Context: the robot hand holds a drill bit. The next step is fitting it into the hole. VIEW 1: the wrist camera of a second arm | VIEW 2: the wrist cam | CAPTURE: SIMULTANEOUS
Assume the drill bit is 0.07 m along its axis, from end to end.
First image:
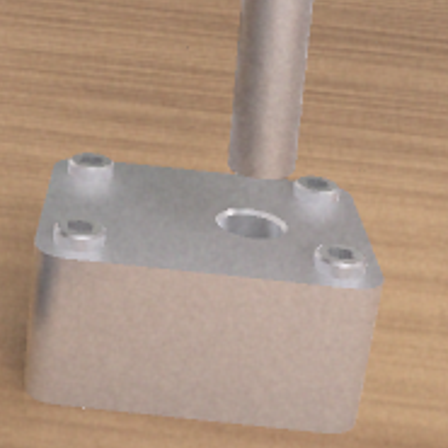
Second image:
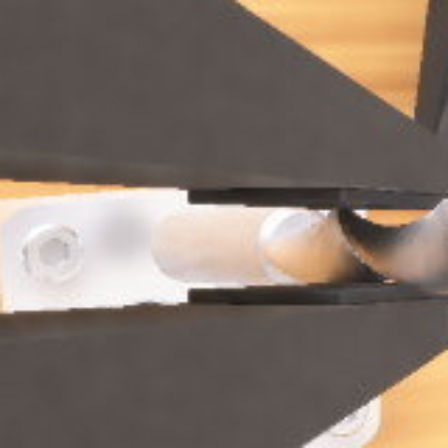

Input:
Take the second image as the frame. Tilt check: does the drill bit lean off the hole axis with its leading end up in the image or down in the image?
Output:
Down
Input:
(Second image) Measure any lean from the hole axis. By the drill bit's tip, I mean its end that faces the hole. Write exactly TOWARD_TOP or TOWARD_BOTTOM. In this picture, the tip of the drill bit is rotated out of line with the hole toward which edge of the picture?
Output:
TOWARD_BOTTOM
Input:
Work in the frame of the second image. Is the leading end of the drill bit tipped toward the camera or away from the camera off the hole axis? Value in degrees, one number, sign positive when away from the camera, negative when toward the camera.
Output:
-2.1
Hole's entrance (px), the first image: [251, 223]
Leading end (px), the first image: [260, 171]
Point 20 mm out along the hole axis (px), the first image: [272, 82]
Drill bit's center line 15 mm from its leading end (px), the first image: [271, 55]
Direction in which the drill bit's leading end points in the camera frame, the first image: [-0.04, 0.92, 0.39]
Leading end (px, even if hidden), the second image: [184, 245]
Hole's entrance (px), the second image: [149, 337]
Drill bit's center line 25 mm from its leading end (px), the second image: [274, 245]
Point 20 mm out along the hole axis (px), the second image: [204, 355]
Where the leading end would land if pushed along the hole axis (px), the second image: [152, 241]
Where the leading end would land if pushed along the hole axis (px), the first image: [247, 258]
